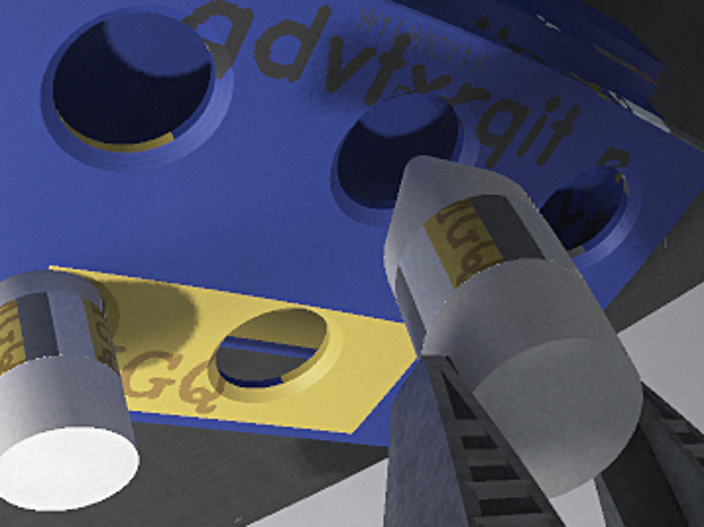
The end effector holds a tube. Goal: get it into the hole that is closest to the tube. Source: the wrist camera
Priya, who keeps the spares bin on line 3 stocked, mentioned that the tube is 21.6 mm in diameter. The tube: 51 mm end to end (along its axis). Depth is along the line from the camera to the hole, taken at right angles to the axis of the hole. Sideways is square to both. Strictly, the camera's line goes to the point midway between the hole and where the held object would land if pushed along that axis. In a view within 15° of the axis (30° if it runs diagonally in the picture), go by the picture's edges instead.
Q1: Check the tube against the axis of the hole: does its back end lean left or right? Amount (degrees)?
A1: 1.5 deg left
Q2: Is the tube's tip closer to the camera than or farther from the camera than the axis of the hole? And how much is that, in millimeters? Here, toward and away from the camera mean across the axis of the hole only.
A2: 6 mm closer
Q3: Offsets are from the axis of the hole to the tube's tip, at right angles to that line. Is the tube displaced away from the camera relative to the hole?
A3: No
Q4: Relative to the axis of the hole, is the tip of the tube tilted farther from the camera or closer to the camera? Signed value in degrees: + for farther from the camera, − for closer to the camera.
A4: 15.9
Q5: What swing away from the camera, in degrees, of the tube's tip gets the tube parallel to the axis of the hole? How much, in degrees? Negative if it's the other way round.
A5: -15.9
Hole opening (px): (407, 161)
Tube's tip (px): (421, 172)
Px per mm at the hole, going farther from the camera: 4.6
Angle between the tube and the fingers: 14.9 deg
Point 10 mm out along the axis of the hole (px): (435, 205)
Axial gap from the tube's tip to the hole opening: 9 mm
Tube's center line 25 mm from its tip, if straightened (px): (500, 305)
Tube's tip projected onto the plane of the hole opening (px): (396, 134)
